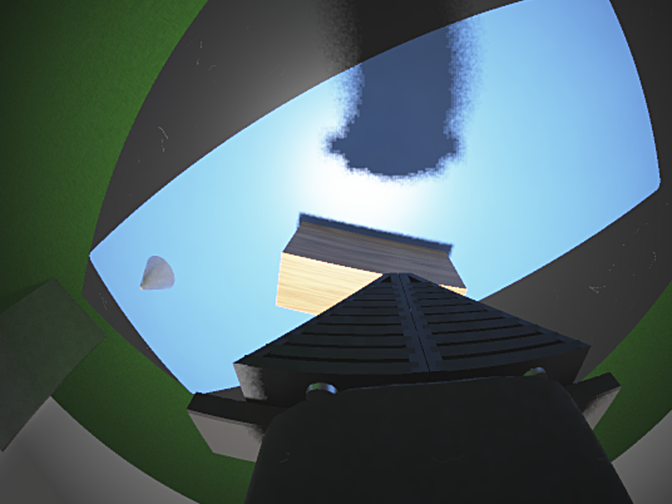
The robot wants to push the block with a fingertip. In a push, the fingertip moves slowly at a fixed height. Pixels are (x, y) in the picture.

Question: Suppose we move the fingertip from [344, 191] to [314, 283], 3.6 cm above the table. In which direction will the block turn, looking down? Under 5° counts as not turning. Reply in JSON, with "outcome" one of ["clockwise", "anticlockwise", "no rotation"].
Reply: {"outcome": "anticlockwise"}
